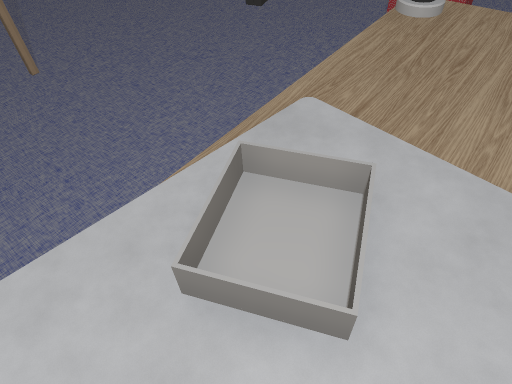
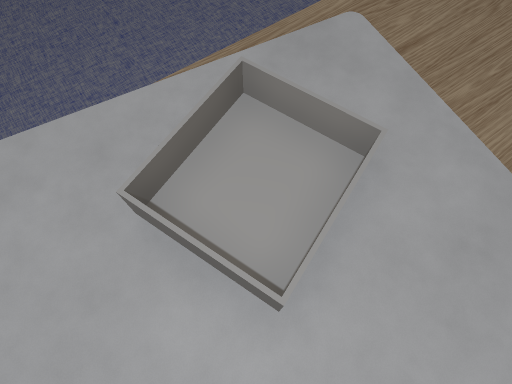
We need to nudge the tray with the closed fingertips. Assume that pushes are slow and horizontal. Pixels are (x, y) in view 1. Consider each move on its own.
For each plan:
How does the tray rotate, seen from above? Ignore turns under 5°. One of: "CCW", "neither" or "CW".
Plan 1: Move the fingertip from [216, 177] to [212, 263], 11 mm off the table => CCW
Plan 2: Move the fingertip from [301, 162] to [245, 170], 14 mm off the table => CCW
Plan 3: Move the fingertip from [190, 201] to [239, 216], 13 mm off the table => neither
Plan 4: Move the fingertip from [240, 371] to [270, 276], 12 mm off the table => neither
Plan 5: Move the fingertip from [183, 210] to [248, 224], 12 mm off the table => neither
